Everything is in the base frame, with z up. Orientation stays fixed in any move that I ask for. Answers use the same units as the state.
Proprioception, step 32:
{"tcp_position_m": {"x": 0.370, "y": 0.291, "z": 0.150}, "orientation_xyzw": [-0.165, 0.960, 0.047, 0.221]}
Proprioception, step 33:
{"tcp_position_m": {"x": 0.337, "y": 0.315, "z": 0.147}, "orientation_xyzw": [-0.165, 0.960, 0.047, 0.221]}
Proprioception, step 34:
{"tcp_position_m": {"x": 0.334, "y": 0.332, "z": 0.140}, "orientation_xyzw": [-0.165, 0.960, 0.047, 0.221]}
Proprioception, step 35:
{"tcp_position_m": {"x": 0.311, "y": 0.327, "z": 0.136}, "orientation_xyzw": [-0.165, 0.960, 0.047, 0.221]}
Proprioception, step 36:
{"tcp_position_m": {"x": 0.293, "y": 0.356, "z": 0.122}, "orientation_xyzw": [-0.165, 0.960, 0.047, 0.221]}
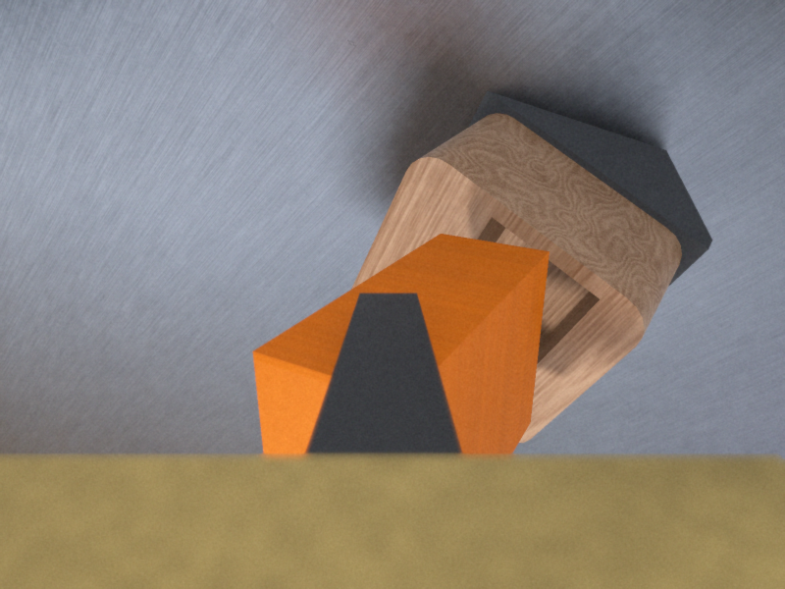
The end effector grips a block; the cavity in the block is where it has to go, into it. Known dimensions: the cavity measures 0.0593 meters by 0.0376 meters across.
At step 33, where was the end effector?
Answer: {"x": 0.337, "y": 0.315, "z": 0.147}
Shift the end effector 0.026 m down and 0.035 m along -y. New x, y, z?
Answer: {"x": 0.293, "y": 0.321, "z": 0.096}
